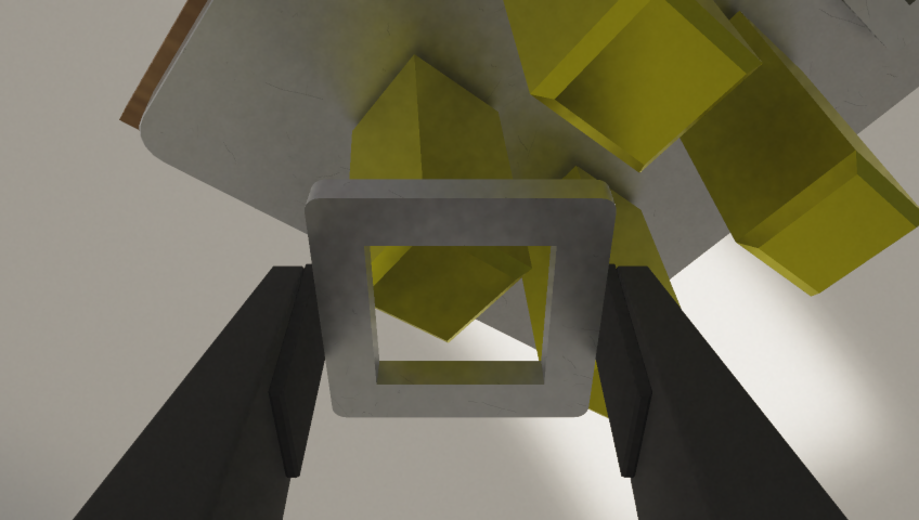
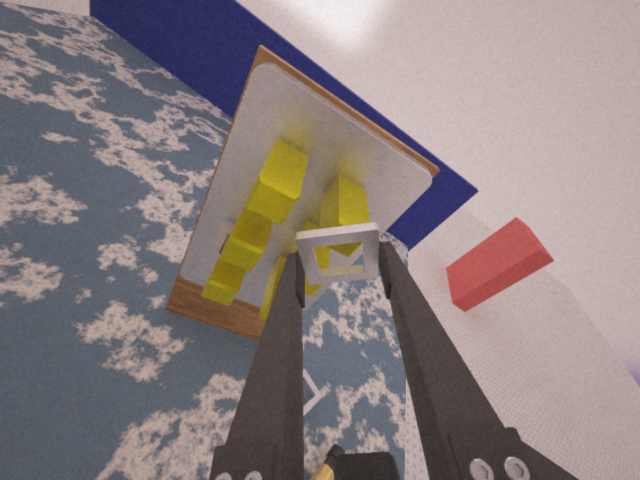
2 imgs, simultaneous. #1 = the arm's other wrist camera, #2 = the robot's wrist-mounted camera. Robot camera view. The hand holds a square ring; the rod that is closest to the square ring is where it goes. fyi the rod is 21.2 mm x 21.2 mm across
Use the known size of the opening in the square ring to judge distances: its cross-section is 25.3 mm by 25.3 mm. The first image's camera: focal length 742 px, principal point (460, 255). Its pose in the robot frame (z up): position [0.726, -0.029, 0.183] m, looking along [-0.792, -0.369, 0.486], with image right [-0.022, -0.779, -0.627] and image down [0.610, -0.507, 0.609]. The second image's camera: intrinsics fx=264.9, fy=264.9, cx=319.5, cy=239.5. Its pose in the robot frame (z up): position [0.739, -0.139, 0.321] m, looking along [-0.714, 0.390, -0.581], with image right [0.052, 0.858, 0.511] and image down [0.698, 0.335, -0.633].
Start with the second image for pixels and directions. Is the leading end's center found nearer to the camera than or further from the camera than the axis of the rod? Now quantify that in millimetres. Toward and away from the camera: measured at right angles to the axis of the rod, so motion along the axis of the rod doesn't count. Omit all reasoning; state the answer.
further, 3.7 mm

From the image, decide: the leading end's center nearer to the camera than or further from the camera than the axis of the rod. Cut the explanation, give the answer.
further

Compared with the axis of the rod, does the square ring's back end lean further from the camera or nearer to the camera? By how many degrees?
further, 7°

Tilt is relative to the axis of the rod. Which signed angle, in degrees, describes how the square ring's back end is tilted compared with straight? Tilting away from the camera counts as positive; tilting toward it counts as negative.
+7°

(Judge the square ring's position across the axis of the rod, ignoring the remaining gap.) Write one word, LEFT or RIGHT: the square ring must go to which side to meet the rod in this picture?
RIGHT

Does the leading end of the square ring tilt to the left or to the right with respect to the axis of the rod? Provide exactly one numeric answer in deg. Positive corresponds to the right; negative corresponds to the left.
-5

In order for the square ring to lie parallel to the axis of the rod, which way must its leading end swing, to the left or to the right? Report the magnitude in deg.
right, 5°

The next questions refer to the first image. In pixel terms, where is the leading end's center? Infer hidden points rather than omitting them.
(460, 297)

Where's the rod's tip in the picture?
(438, 289)

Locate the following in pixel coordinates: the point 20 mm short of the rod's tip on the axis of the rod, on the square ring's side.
(446, 393)

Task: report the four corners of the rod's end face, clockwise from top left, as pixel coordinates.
(427, 230), (516, 279), (447, 341), (360, 299)

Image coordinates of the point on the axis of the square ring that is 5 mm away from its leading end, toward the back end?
(460, 319)

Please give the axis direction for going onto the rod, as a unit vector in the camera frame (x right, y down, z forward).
[-0.08, -0.67, 0.74]

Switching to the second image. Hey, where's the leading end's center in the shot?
(339, 252)

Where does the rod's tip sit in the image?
(344, 241)

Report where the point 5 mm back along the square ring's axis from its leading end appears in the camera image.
(340, 260)

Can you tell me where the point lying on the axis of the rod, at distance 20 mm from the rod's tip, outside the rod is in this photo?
(344, 268)

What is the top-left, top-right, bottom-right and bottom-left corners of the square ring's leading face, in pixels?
(295, 231), (377, 221), (376, 270), (308, 277)

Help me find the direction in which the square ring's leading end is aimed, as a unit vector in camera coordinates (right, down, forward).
[-0.04, -0.73, 0.68]

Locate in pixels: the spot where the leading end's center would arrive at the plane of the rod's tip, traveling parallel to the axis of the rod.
(339, 246)

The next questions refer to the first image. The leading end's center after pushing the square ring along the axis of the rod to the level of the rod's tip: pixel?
(457, 272)
